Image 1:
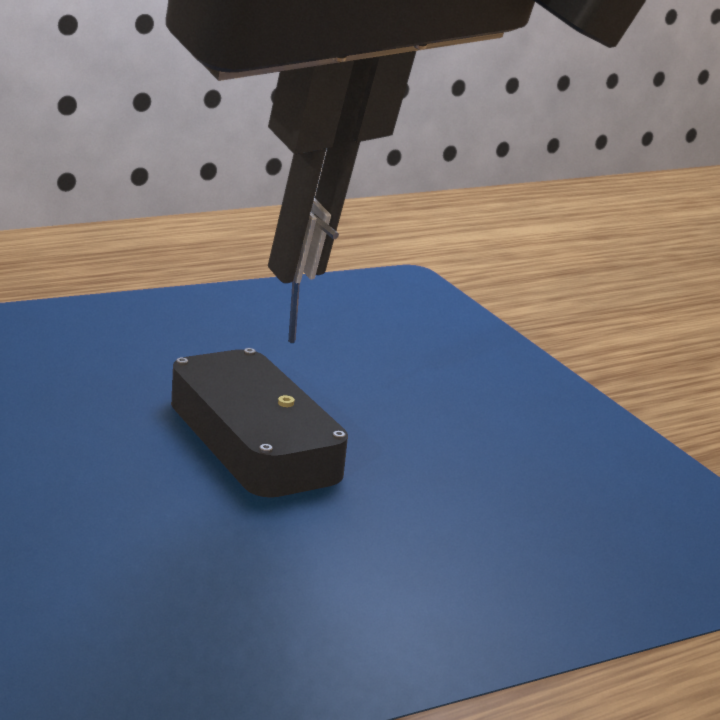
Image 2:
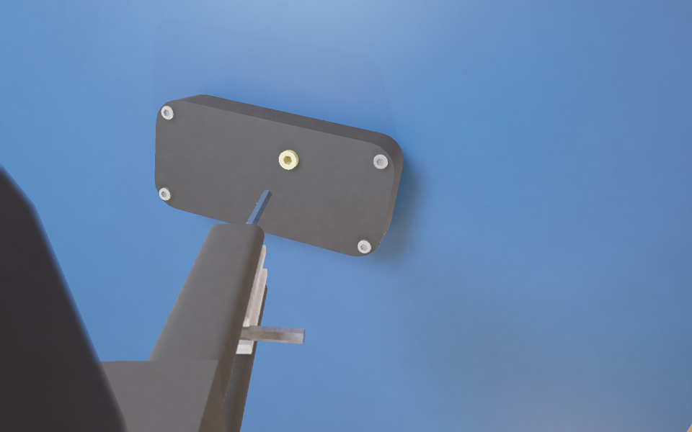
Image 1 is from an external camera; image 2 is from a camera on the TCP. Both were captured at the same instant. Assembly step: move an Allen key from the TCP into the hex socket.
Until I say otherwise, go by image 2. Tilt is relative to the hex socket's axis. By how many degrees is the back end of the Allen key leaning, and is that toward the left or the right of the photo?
10°, toward the right.

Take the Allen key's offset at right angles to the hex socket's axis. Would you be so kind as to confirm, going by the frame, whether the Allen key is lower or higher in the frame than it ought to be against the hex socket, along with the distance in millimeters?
Lower, 3.5 mm

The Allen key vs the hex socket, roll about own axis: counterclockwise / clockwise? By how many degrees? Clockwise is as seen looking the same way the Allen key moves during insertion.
Unclear from this view: probably between 5° clockwise and 25° counterclockwise. A closer look or another angle would help.

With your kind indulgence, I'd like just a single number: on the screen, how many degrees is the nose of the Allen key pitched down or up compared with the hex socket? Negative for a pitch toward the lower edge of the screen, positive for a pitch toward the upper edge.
+9°

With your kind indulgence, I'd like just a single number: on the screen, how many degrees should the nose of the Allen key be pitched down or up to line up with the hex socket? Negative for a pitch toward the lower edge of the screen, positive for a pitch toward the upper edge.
-9°

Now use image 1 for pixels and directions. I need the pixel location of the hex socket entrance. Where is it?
(286,399)

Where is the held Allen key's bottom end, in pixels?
(291,341)

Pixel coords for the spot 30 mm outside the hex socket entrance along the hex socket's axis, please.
(292,334)

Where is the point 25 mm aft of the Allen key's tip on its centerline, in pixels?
(295,291)

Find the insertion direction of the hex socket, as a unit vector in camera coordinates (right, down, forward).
[-0.10, 0.90, 0.42]

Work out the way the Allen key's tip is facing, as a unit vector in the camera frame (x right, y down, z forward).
[-0.09, 0.79, 0.61]

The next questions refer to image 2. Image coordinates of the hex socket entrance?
(287,160)

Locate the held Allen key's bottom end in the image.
(267,193)

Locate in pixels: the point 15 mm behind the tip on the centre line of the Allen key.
(255,216)

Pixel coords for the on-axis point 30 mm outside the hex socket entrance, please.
(251,182)

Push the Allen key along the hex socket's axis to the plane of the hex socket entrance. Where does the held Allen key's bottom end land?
(300,170)

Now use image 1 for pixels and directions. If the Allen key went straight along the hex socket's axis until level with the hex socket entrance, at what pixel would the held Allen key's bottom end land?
(286,405)
